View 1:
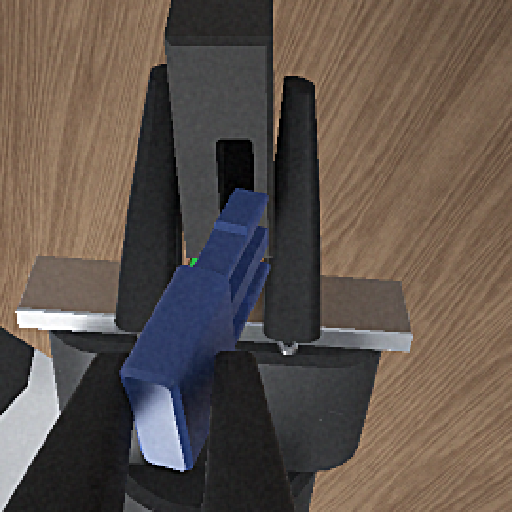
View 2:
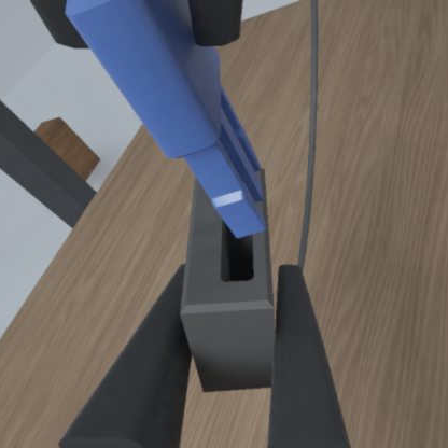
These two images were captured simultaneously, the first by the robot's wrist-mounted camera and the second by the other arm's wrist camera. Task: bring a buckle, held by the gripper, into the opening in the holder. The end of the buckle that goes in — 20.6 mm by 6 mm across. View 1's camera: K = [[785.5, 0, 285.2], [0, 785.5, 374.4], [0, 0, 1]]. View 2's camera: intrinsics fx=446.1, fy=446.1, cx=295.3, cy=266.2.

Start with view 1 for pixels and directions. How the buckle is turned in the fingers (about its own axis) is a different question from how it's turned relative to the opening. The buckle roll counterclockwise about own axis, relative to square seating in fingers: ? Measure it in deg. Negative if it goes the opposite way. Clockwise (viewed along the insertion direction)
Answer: +1
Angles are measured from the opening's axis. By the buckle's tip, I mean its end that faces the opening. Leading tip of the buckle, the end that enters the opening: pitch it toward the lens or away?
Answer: Away
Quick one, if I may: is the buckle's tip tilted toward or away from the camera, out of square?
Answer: Toward
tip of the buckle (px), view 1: (253, 231)
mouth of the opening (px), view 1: (236, 189)
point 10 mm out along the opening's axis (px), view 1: (235, 220)
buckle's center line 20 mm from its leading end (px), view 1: (215, 308)
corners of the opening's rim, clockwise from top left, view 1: (215, 139), (253, 139), (255, 235), (221, 235)
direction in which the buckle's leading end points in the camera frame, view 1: [0.30, -0.75, 0.59]
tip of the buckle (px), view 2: (249, 199)
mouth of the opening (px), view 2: (237, 244)
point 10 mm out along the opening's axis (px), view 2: (233, 209)
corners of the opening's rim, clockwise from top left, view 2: (222, 212), (251, 211), (254, 280), (220, 282)
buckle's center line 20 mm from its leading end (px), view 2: (203, 118)
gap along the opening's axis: 13 mm
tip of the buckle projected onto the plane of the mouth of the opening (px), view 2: (252, 244)
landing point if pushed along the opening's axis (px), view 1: (253, 191)
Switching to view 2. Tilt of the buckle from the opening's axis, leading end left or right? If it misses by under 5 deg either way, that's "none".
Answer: right
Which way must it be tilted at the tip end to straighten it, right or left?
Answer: left
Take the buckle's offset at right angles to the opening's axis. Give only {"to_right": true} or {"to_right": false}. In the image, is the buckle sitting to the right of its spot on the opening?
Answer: {"to_right": true}
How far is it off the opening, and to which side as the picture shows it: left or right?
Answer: 3 mm to the right
